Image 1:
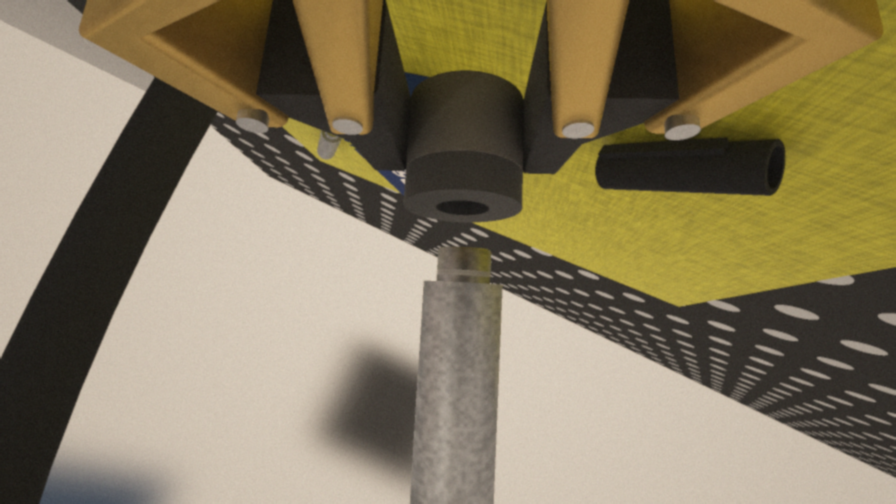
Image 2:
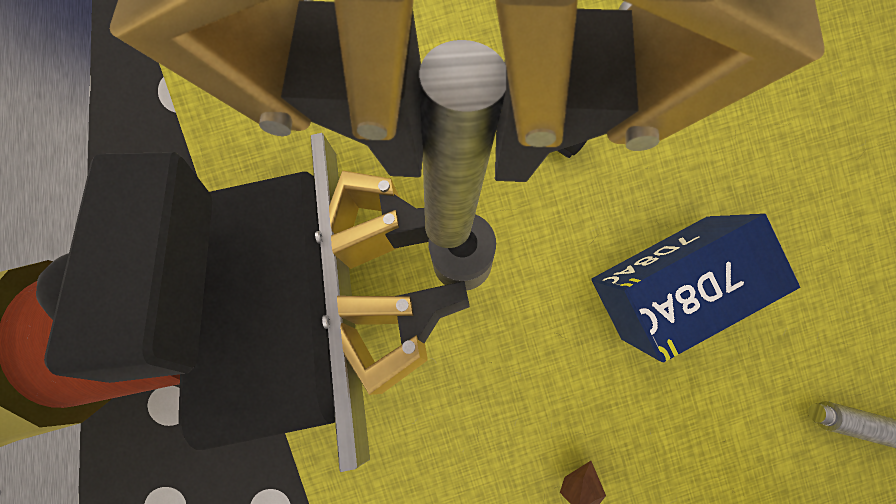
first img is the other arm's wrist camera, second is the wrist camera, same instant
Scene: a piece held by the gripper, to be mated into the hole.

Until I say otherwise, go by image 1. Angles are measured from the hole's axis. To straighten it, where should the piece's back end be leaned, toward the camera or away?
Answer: It should be leaned toward the camera.

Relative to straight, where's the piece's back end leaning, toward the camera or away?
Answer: It's leaning away from the camera.

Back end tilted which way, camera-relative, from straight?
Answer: Away from the camera.

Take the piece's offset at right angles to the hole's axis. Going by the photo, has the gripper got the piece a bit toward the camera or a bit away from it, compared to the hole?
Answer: A bit toward the camera, 5.0 mm.

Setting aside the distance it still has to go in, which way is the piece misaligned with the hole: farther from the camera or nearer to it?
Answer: Nearer

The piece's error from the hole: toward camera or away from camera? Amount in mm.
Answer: Toward camera, 5.0 mm.

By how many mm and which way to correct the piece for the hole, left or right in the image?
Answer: 0.8 mm left
